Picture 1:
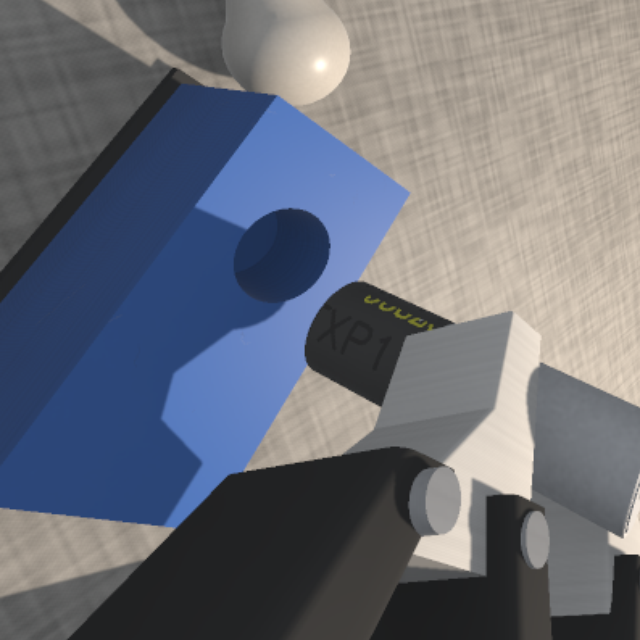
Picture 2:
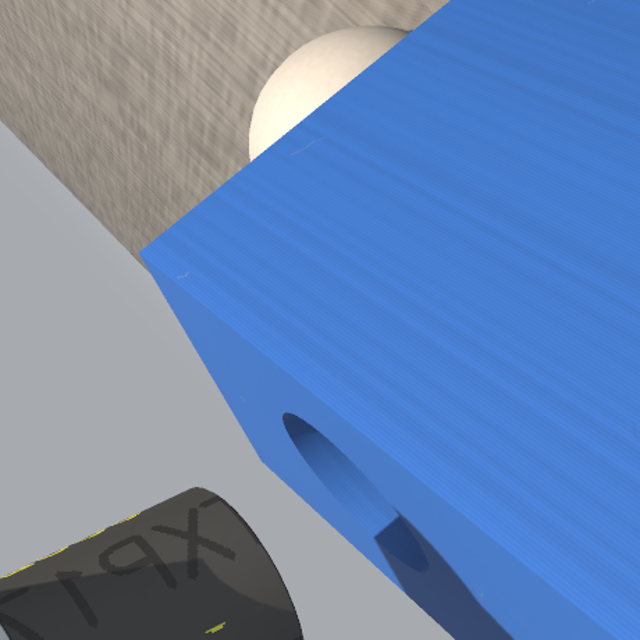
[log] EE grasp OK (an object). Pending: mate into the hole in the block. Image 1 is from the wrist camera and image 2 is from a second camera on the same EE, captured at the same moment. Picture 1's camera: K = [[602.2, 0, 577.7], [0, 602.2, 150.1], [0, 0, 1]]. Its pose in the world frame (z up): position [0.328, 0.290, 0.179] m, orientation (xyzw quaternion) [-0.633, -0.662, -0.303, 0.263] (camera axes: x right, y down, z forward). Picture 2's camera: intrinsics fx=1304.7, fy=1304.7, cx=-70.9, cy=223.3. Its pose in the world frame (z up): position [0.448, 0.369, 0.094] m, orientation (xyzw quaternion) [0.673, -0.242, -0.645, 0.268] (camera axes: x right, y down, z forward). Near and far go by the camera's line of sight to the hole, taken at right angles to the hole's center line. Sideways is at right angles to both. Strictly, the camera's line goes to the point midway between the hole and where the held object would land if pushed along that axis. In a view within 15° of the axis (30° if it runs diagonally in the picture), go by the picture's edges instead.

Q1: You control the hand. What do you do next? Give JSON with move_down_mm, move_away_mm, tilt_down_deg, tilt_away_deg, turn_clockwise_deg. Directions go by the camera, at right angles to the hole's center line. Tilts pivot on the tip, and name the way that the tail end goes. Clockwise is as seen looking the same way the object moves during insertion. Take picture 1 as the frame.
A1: {"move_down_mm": -5.2, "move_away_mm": -7.8, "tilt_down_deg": 1, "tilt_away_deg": -20, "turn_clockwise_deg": 0}
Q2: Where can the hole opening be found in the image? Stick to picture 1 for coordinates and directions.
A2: (284, 255)
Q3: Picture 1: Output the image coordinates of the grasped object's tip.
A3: (340, 325)
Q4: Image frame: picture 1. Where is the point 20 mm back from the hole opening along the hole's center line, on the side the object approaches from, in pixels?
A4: (352, 287)
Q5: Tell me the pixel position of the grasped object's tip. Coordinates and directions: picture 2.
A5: (244, 582)
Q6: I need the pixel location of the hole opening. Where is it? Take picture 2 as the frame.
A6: (352, 491)
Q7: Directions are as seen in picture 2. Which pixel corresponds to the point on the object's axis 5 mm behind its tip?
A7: (181, 614)
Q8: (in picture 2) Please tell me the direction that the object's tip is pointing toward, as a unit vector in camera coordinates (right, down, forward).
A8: [0.90, -0.35, 0.25]
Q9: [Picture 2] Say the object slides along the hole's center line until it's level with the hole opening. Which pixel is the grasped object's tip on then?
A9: (372, 475)
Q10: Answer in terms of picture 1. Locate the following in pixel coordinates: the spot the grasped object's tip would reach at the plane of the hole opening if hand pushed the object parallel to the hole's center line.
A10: (303, 304)
